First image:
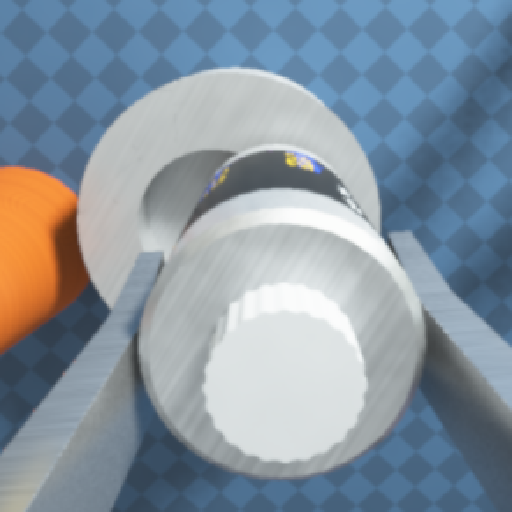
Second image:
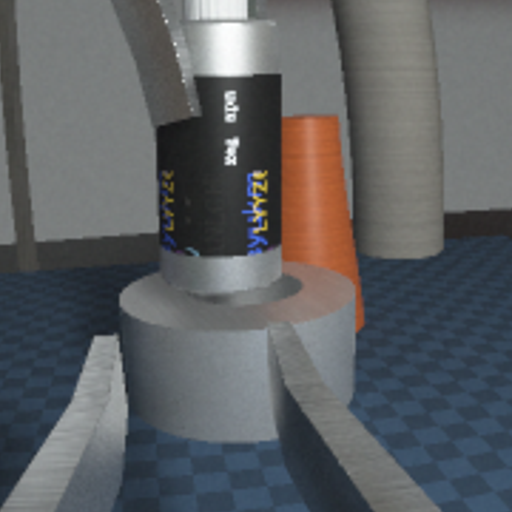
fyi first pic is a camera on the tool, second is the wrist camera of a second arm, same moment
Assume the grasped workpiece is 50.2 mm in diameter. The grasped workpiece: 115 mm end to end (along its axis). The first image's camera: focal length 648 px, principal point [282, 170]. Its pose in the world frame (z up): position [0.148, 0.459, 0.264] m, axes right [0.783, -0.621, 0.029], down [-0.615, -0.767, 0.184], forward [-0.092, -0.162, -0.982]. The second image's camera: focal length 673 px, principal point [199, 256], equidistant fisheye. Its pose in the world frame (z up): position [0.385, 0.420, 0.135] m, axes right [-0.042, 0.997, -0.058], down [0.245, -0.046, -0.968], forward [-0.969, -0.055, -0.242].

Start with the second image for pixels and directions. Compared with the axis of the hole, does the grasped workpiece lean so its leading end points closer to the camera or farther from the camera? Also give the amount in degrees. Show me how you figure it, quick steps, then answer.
If it were straight, the grasped workpiece would be seen about 74° from end-on
It's seen about 73° from end-on
Its rear end leans 74 - 73 = 1° closer to the camera, so its leading end points farther from the camera
=> 1° farther

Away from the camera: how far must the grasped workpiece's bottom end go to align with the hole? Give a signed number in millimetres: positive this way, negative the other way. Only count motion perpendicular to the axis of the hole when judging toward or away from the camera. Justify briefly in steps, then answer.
The second image: leading end at [221, 277], hole at [244, 286]
The first image: leading end at [275, 219], hole at [214, 224]
Let g be the gap along the axis, d the offset away from the second image's camera, and s the offset to the right in the second image
s ≈ -9.8 mm
In the second image it looks 4.3 mm out along the axis: 0.96 g + 0.29 d = 4.3
In the first image it looks -6.8 mm out along the axis: 0.27 g + 0.79 d - 0.55 s = -6.8
Solving: g = 10.2 mm, d = -18.9 mm
=> 18.9

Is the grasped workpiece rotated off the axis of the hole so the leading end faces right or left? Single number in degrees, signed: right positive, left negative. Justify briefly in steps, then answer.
Leading end at [221, 277]
50 mm back along its center line: [219, 157]
If it were straight, that would be at [215, 157]
The difference has a component of 4.0 px right
At about 2.5 px/mm, that's 4.0 / 2.5 = 1.6 mm
Its rear end leans asin(1.6 / 50) = 2° that way, so its leading end points left
=> -2

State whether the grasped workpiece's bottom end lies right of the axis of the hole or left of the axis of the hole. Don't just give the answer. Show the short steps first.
Leading end at [221, 277], hole at [244, 286]
Gap along the axis ≈ 10.3 mm
Pushed straight in, it lands at [222, 300]
Its miss has a component of 22.6 px left
Scale that way ≈ 2.3 px/mm
Offset = 22.6 / 2.3 = 9.8 mm
=> Left
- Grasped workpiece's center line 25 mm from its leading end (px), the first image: [276, 238]
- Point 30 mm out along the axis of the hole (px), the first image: [206, 250]
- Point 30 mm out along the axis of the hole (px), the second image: [241, 220]
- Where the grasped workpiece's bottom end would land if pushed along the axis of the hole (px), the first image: [274, 211]
